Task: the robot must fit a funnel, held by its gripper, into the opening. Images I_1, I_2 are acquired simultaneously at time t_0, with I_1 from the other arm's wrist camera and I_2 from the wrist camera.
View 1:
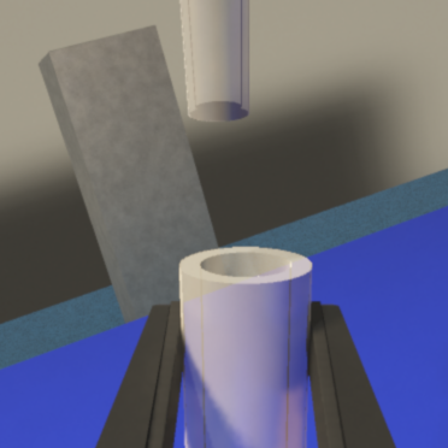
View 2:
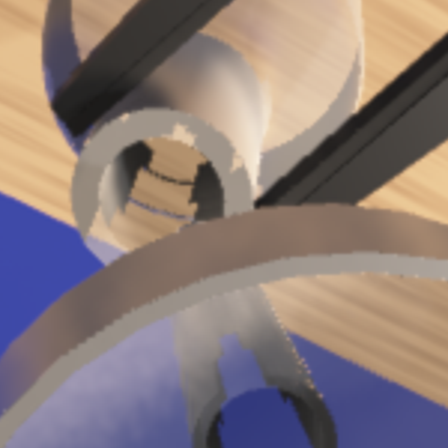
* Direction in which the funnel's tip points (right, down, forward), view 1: [0.02, 0.87, 0.50]
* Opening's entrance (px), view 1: (245, 264)

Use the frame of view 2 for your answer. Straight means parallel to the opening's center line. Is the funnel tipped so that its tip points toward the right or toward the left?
Its tip points toward the left.

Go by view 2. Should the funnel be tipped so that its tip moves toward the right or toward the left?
Its tip should move toward the right.
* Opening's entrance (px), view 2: (161, 200)
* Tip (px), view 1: (219, 113)
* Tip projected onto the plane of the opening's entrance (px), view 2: (214, 199)

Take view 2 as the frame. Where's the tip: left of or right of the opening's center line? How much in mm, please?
Right, 4.7 mm

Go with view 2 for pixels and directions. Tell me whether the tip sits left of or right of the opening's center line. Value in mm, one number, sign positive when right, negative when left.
4.7

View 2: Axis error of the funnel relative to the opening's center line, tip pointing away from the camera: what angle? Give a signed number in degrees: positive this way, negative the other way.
7.2

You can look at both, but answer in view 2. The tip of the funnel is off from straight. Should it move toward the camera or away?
toward
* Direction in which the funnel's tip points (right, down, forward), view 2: [-0.15, -0.37, 0.91]
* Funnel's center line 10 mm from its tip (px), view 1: (215, 19)
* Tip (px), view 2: (202, 262)
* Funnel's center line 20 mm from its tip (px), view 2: (222, 322)
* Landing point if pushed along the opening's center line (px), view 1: (220, 272)

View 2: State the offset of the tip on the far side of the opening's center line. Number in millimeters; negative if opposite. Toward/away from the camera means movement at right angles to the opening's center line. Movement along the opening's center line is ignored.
-1.4
